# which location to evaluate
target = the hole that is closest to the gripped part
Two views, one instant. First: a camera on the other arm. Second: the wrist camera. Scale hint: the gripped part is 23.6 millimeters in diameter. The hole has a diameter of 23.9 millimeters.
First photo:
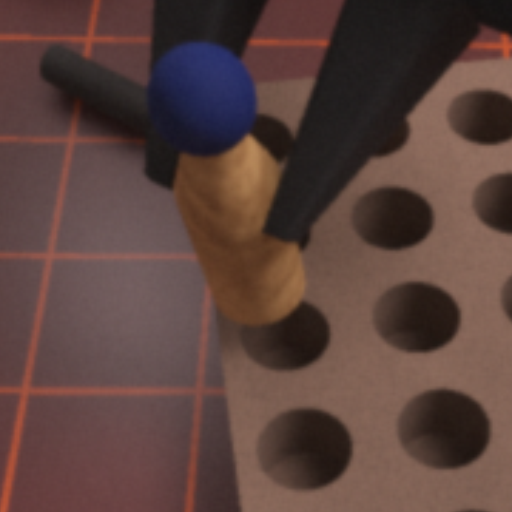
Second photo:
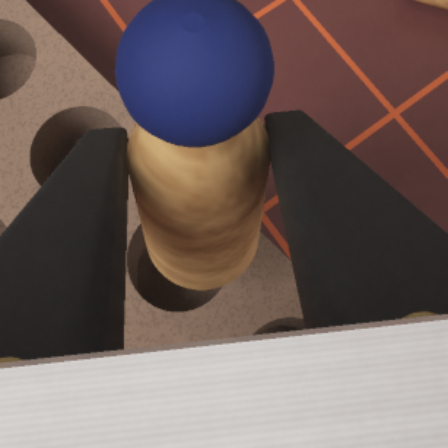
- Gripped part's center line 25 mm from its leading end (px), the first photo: (240,226)
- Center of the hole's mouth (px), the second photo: (178,256)
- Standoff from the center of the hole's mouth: 18 mm
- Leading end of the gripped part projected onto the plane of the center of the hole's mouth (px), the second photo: (204,248)
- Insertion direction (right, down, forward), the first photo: [-0.04, 0.49, 0.87]
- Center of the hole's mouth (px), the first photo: (285,333)
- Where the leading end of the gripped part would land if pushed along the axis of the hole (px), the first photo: (263,328)
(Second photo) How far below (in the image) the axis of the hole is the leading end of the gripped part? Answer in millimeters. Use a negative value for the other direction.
-2
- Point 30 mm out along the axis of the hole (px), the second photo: (171,230)
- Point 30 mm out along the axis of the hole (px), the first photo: (278,259)
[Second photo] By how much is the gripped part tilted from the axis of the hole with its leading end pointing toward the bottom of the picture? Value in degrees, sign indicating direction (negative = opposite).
7.8
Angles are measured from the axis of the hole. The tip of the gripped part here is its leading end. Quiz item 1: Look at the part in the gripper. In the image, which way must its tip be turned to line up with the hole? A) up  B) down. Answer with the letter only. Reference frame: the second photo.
A
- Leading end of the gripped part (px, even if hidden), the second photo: (202,232)
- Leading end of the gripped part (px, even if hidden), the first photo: (258,285)
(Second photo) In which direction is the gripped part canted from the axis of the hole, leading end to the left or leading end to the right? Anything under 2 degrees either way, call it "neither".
neither
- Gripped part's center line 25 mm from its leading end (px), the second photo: (200,186)
